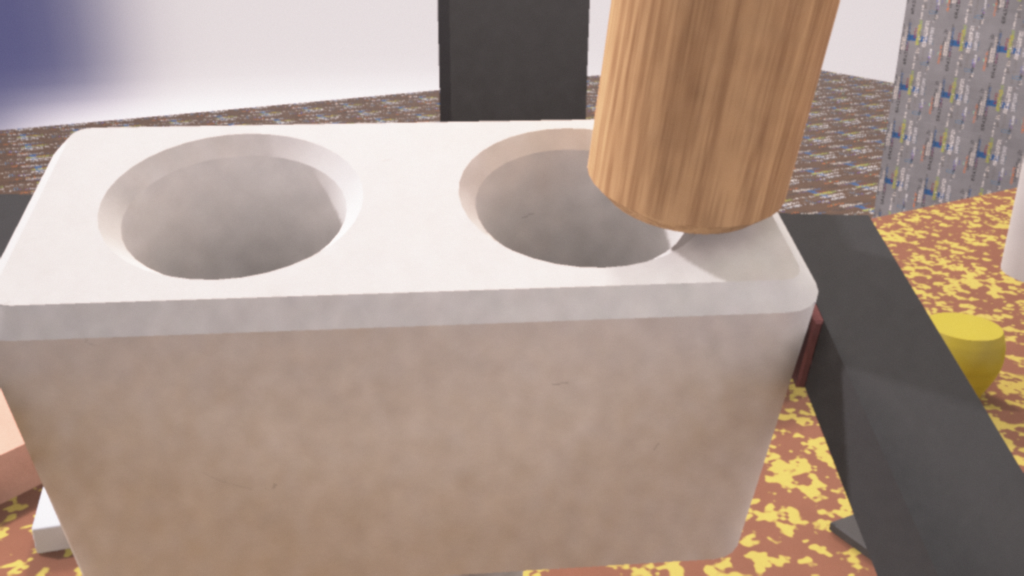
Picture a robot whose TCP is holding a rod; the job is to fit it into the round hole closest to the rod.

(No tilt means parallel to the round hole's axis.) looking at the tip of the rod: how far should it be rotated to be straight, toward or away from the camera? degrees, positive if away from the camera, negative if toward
+6°

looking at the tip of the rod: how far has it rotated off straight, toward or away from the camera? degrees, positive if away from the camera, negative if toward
-6°

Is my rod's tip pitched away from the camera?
No.

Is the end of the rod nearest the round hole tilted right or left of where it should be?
left

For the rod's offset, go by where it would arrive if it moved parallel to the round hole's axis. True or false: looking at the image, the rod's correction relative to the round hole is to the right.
False
